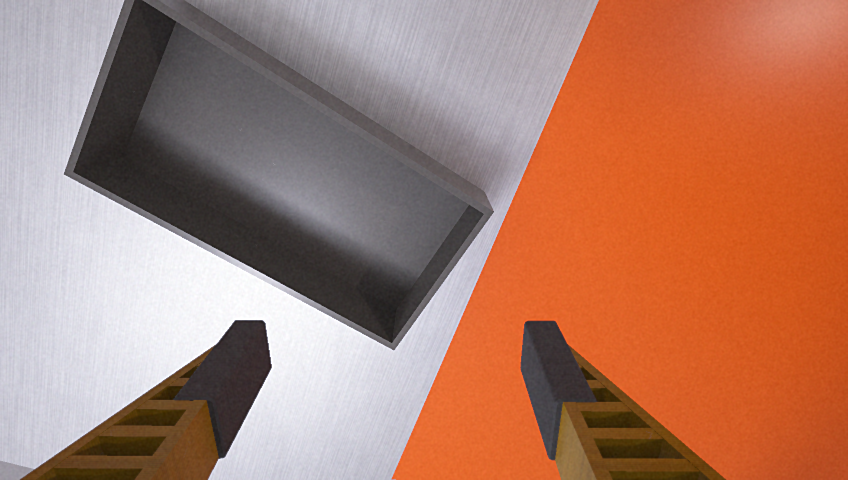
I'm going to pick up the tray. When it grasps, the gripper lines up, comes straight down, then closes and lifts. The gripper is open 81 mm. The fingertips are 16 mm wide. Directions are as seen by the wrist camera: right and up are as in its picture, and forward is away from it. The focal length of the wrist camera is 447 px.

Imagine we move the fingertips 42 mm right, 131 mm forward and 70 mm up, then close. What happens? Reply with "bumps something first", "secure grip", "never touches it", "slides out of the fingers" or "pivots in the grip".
secure grip

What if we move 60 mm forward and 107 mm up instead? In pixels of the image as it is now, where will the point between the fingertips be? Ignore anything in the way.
[403, 80]

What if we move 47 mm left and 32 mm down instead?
[248, 444]

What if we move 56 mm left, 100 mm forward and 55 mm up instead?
[304, 201]

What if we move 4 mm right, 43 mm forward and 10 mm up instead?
[411, 296]

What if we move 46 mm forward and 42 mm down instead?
[402, 417]

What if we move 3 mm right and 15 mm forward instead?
[406, 335]

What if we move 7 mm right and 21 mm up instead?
[417, 278]
